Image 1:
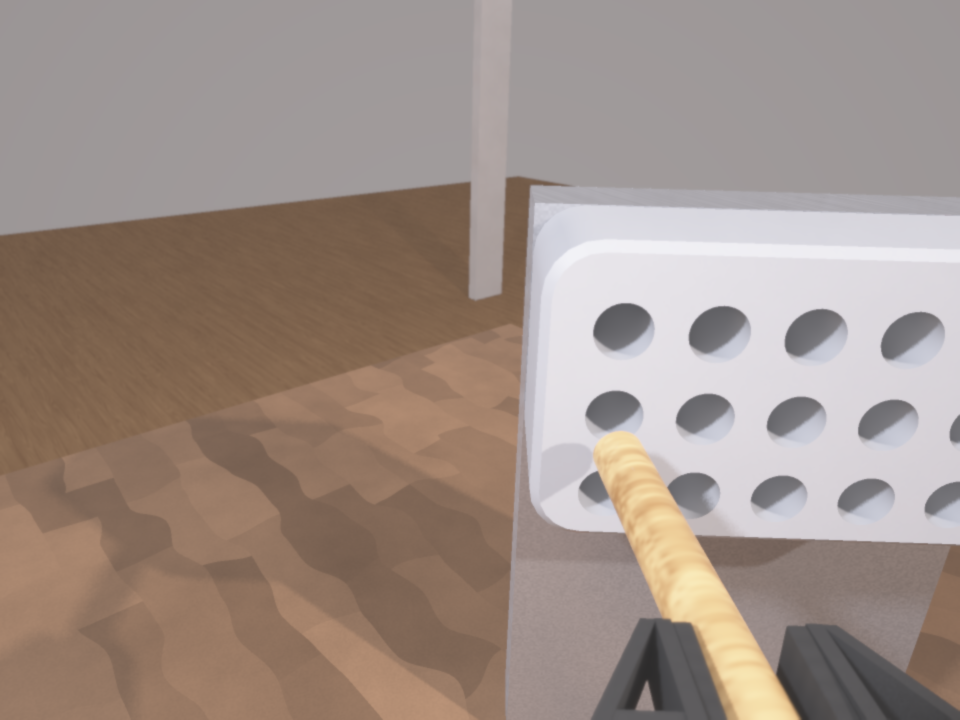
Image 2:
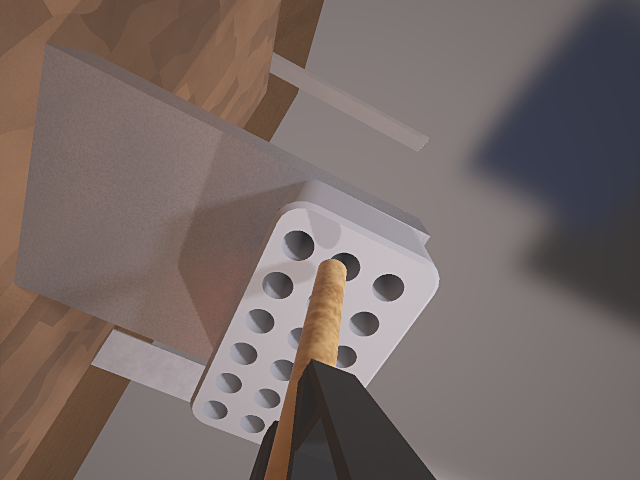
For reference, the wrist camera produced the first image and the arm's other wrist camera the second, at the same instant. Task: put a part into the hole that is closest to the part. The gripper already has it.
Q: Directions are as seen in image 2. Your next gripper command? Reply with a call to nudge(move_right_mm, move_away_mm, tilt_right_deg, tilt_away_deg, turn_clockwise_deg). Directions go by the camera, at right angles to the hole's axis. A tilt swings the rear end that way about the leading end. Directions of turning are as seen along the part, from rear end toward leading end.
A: nudge(3.7, 1.8, 4, -6, 0)
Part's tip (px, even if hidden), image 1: [616, 449]
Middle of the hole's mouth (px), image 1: [614, 416]
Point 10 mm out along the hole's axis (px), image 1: [623, 443]
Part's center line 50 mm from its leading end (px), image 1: [732, 679]
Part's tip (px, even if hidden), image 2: [332, 269]
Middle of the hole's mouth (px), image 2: [343, 267]
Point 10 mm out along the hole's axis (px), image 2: [343, 282]
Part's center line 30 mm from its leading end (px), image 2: [319, 339]
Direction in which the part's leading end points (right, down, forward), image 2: [0.11, -0.46, 0.88]
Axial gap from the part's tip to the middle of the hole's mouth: 5.0 mm
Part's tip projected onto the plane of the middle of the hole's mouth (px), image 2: [333, 262]
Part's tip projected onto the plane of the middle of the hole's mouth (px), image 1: [611, 435]
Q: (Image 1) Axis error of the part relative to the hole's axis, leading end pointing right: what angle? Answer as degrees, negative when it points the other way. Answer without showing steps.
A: -6
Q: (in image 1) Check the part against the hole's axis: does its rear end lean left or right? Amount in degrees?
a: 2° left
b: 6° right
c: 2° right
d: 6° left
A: b
